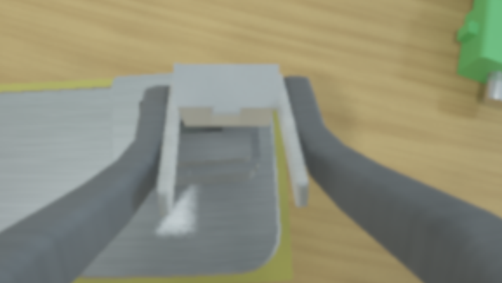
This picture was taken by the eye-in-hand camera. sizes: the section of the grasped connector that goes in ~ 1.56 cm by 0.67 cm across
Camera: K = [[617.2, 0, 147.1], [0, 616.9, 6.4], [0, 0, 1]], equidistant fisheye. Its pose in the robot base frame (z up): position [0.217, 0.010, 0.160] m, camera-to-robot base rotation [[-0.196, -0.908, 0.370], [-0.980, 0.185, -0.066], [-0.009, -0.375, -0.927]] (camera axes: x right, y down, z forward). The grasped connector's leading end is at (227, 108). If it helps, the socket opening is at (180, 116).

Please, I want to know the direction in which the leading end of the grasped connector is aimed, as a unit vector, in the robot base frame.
[-0.03, -0.13, -0.99]

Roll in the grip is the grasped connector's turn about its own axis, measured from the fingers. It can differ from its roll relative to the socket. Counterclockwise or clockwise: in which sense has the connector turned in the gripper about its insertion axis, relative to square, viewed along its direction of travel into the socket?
Clockwise

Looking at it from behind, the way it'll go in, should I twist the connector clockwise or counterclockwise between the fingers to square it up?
counterclockwise

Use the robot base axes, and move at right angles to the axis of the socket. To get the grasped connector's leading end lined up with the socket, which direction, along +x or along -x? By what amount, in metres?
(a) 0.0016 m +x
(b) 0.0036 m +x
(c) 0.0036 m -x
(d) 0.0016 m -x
a

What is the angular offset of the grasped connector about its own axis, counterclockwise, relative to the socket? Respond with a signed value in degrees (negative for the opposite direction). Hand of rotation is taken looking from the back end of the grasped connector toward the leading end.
-4

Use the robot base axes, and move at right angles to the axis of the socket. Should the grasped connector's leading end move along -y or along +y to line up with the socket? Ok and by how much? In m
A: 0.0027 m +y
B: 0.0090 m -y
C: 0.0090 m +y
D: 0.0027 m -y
C

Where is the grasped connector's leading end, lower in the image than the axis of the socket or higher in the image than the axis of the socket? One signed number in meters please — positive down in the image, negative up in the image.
-0.0002

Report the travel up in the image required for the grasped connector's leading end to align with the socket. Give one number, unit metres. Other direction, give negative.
-0.0002

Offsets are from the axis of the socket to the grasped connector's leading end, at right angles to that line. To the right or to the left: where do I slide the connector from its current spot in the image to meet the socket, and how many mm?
To the left, 9.2 mm

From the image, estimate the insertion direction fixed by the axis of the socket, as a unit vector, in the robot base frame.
[-0.02, -0.13, -0.99]
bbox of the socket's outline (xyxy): [139, 96, 222, 136]
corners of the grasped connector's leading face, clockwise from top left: (186, 91), (269, 91), (269, 126), (185, 125)
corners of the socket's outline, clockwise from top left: (139, 101), (220, 96), (222, 131), (139, 136)
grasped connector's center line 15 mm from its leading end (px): (226, 88)
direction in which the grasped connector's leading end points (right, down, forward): [0.14, 0.38, 0.92]
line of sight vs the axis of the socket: 13°

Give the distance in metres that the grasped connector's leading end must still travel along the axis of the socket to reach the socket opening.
Unclear from nearly end-on: about 0.0000 to 0.0100 m. A side view would settle it.
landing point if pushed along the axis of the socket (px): (227, 113)
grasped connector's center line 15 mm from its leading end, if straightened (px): (226, 89)
